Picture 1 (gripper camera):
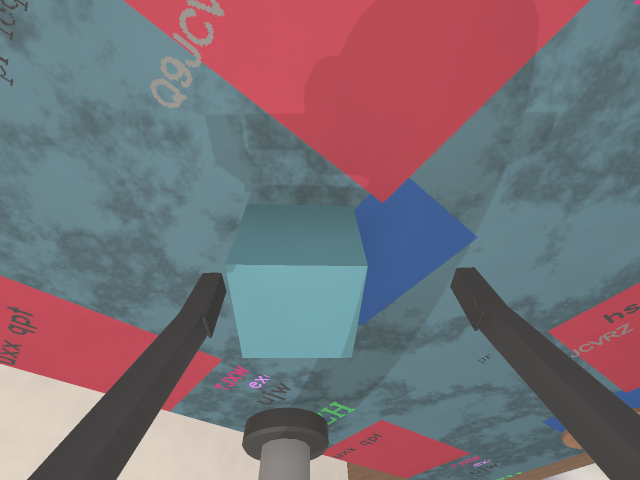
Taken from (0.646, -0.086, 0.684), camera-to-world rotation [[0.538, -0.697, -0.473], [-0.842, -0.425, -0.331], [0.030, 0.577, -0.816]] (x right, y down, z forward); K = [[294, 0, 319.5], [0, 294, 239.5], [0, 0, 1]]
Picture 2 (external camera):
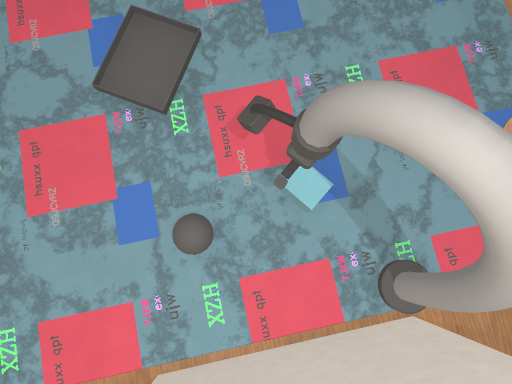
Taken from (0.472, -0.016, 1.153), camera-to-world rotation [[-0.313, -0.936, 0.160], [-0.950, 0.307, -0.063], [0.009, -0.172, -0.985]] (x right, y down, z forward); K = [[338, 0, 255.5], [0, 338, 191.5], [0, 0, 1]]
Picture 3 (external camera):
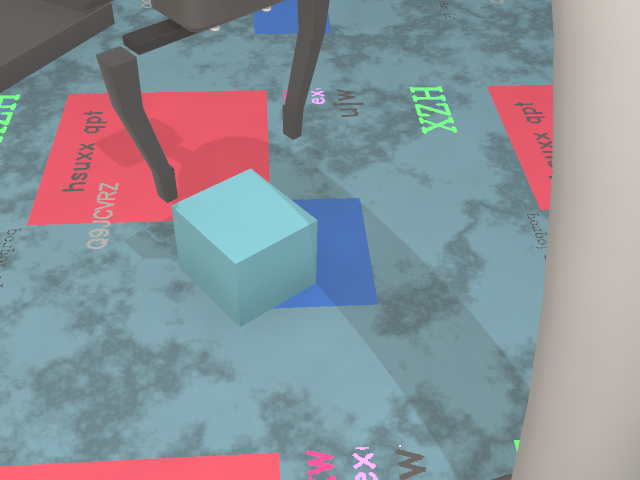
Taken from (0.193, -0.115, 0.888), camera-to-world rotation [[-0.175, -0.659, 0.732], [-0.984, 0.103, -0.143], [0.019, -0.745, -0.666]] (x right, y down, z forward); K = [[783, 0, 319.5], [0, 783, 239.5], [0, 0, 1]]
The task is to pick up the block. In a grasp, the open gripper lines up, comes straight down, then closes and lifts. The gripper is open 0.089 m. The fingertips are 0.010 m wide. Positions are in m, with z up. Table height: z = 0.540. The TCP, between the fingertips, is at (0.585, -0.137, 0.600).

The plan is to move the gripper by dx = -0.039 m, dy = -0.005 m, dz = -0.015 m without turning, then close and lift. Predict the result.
It's held firmly, and lifts cleanly.

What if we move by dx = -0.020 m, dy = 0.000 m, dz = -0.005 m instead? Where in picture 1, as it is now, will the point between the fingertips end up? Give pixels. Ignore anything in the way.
(312, 301)

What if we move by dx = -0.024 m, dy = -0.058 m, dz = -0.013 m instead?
(400, 332)

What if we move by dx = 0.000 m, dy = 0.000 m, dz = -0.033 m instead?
(333, 232)

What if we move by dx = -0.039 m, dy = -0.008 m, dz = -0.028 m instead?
(305, 295)

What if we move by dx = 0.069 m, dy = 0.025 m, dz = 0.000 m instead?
(415, 64)

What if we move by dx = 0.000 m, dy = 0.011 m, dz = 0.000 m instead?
(316, 268)

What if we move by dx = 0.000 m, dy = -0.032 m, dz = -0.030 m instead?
(386, 263)

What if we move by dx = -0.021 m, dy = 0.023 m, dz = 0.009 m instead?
(259, 309)
